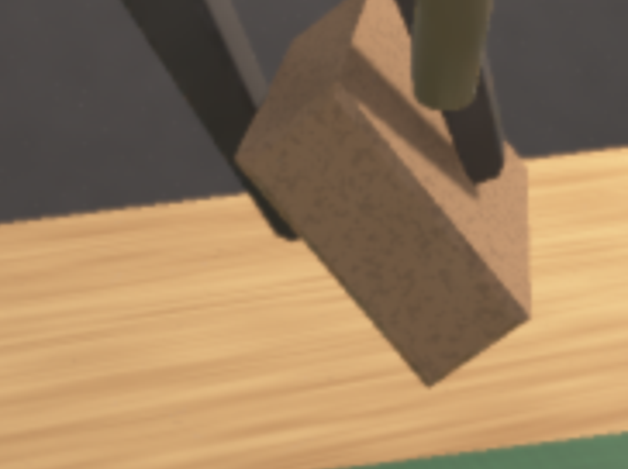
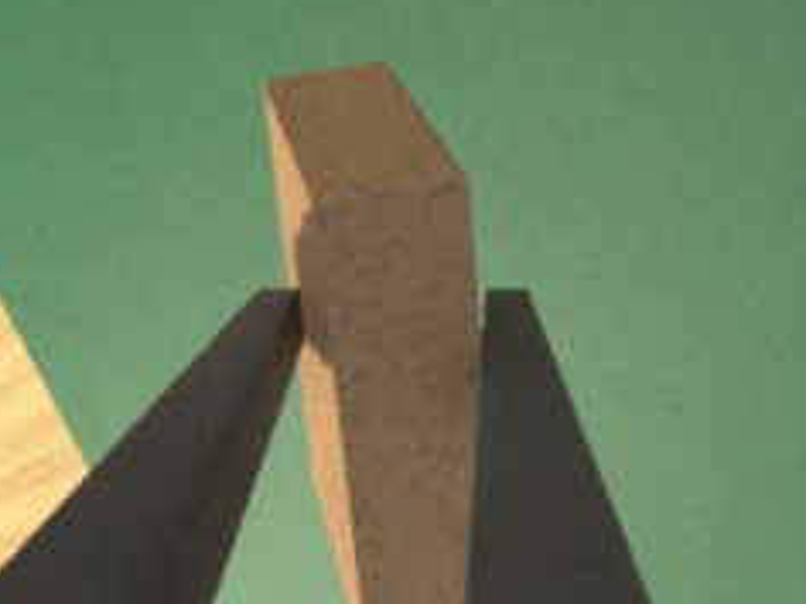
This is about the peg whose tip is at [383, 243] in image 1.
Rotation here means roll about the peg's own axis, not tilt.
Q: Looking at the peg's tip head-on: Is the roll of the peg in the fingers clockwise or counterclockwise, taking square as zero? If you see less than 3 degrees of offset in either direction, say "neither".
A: counterclockwise
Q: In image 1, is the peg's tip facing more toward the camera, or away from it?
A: toward
